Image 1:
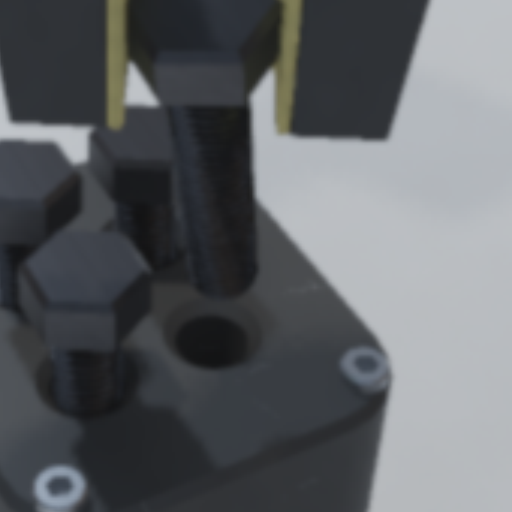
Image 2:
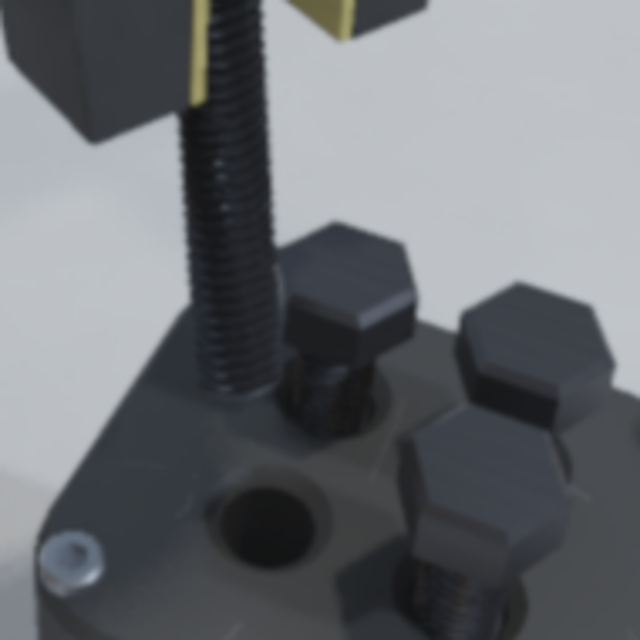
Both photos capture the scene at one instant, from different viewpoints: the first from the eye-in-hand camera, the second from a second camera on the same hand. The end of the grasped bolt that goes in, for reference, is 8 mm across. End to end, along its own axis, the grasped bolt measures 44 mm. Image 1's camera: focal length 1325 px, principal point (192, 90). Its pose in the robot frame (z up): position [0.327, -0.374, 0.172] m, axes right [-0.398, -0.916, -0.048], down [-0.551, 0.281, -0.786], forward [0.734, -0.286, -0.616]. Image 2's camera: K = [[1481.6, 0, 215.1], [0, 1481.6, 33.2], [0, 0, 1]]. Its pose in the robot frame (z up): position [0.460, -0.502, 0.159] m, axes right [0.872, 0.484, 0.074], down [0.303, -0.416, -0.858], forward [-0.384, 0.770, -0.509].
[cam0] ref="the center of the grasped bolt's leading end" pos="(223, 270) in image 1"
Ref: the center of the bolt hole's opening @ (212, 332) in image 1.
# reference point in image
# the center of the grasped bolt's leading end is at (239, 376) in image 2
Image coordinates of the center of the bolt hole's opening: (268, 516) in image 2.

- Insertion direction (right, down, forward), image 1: [-0.03, 0.81, 0.58]
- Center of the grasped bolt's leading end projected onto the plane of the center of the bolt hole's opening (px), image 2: (232, 483)
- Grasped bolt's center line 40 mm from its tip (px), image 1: (203, 31)
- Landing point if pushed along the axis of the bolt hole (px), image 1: (216, 363)
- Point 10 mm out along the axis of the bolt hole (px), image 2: (275, 445)
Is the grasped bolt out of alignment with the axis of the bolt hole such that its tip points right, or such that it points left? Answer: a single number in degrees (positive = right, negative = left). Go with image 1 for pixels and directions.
4
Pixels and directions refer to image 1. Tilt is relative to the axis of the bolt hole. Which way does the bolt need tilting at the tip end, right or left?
Left
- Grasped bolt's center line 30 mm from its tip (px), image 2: (218, 57)
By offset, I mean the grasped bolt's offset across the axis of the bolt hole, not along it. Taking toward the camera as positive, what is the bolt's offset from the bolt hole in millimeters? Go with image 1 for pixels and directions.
5 mm
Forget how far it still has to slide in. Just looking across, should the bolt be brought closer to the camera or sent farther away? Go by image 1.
farther away
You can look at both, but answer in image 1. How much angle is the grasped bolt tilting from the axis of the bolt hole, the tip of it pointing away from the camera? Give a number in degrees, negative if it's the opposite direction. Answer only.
16
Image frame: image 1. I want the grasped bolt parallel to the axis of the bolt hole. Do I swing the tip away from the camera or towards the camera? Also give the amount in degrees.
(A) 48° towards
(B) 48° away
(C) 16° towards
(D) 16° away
C
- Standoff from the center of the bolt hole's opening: 15 mm
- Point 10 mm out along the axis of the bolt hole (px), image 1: (216, 270)
